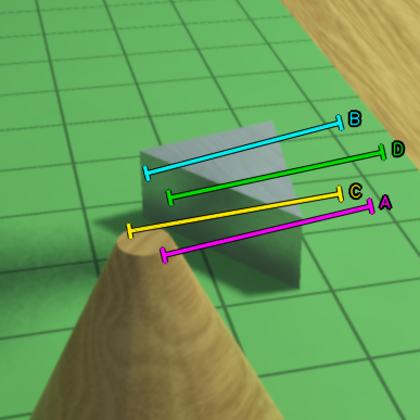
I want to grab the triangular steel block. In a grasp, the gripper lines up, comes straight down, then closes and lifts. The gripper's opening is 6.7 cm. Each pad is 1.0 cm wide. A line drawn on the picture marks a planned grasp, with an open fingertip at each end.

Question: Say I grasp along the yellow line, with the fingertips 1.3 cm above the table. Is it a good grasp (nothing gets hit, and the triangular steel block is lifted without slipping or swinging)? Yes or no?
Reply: Yes
